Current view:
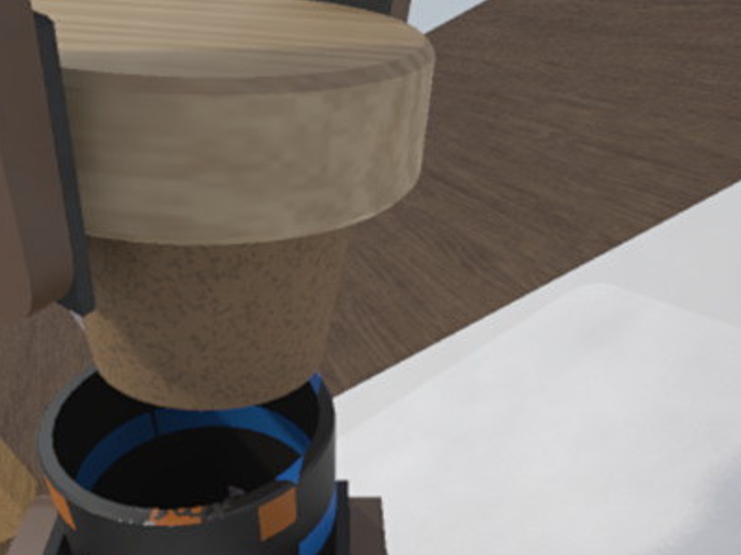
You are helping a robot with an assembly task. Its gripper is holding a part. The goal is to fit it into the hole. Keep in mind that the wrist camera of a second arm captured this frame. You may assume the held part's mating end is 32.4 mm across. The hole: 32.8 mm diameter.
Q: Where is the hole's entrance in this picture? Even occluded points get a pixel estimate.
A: (186, 414)

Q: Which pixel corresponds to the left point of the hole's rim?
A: (51, 434)

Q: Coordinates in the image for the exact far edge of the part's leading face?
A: (199, 297)

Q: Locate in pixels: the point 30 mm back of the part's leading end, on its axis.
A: (198, 76)

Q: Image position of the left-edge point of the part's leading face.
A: (94, 353)

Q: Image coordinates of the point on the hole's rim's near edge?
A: (199, 507)

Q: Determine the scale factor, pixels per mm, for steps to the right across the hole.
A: 8.2

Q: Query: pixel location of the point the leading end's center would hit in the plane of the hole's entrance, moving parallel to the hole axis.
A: (215, 386)

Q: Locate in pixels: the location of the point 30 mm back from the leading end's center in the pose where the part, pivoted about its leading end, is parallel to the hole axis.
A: (173, 84)

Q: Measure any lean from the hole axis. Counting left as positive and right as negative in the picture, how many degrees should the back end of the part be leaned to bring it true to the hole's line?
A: 5.0°

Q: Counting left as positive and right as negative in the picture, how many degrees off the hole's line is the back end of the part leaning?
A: -5.0°

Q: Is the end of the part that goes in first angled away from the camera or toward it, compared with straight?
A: toward

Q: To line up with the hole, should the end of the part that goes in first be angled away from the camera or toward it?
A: away

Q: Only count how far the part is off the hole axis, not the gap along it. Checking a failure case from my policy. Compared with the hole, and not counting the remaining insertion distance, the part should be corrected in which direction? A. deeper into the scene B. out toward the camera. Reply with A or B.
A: B
